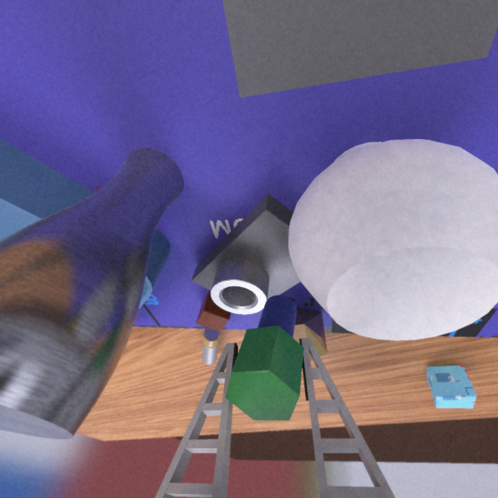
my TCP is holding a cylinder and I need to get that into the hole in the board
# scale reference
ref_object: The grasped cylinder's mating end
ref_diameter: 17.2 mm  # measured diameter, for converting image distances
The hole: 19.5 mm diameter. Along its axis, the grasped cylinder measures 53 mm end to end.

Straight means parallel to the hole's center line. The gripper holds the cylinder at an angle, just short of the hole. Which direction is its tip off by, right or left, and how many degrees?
Right, 7.4 degrees
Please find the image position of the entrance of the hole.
[238, 298]
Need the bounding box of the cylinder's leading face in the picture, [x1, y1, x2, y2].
[264, 295, 296, 321]
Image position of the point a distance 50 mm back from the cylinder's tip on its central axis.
[262, 390]
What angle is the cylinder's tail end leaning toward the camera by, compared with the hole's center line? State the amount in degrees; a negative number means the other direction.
18.4
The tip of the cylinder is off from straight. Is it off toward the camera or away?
away
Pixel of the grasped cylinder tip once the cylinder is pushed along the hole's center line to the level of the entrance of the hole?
[280, 301]
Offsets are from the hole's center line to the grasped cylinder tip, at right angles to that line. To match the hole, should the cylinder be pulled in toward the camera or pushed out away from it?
Pushed out
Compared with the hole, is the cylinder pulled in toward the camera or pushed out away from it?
Pulled in
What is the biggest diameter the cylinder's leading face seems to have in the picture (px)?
33 px
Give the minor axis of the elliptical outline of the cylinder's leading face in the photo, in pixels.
26 px
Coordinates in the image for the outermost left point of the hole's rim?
[221, 296]
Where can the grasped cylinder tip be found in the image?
[280, 308]
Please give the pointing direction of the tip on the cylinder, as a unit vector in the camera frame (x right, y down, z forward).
[0.24, -0.41, 0.88]
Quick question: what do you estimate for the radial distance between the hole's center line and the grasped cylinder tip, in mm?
23.7 mm
